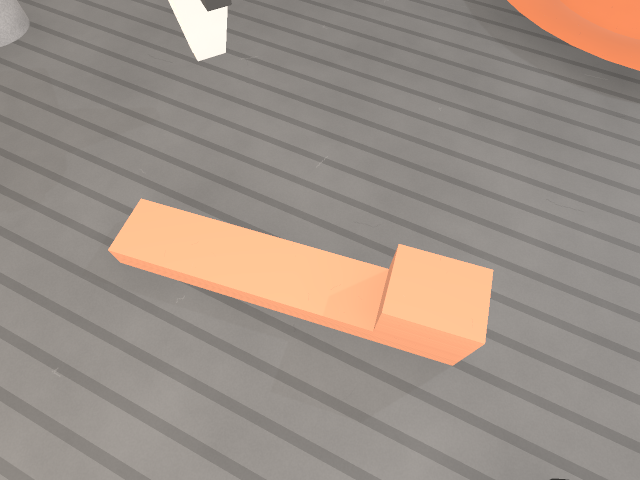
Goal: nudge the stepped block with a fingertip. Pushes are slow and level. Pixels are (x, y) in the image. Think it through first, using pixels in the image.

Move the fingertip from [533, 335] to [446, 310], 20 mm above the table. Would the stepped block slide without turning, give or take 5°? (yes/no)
Center of mass: [325, 283]
Looking along the push, its line passes 1 mm right of the center of mass.
That leaves almost no lever to turn it.
Answer: yes
